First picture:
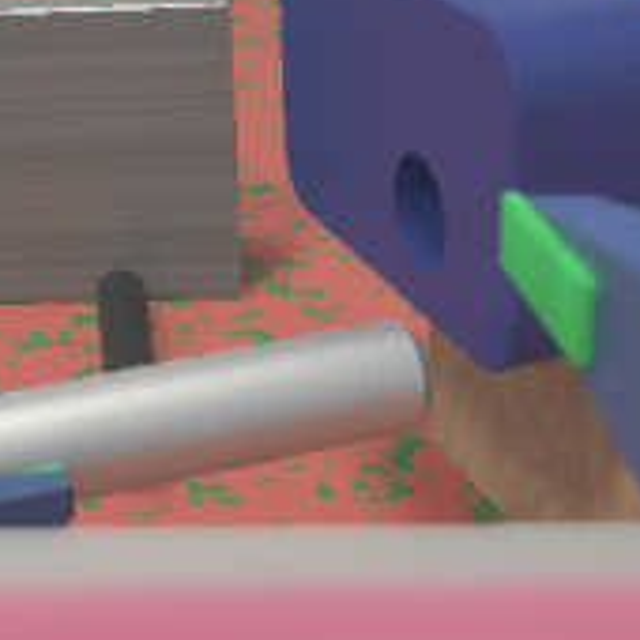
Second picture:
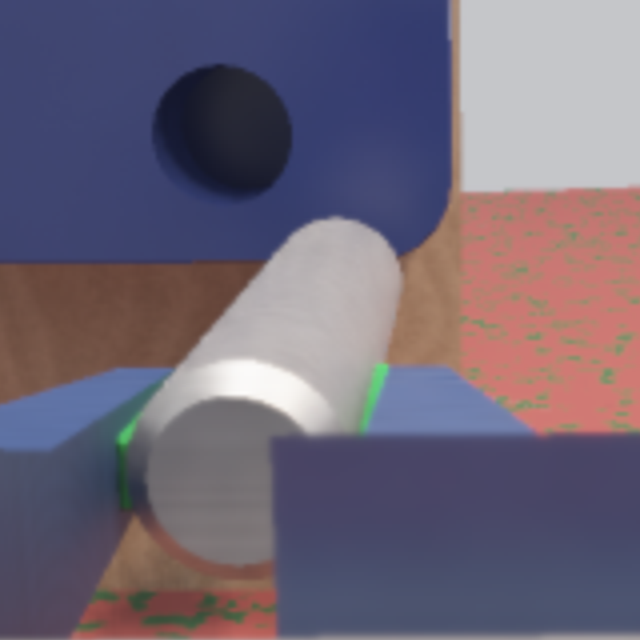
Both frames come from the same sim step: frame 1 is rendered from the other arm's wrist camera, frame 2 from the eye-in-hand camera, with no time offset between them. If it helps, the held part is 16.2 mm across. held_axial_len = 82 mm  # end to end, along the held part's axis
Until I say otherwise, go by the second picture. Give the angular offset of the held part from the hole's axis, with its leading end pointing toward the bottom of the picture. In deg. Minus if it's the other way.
-0.3

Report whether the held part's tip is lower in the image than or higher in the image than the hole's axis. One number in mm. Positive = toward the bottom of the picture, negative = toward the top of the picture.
18

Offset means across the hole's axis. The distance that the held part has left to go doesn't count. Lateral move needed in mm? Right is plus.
-15 mm

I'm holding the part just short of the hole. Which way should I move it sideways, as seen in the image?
Left.

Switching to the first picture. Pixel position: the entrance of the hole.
(419, 212)

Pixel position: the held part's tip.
(414, 372)

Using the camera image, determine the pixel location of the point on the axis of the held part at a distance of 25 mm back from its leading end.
(249, 405)

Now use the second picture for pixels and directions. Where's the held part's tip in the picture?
(338, 280)

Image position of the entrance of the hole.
(222, 135)

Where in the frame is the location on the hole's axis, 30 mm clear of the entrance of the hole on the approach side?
(177, 153)

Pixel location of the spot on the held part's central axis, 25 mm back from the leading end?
(318, 319)

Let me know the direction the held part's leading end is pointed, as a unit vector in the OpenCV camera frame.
[0.00, -0.20, 0.98]

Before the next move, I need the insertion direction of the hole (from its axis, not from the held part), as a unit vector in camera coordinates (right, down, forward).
[-0.01, -0.19, 0.98]

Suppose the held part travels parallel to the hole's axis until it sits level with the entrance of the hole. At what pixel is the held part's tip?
(343, 270)

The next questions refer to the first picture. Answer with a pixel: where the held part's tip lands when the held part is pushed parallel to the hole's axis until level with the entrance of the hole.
(465, 362)
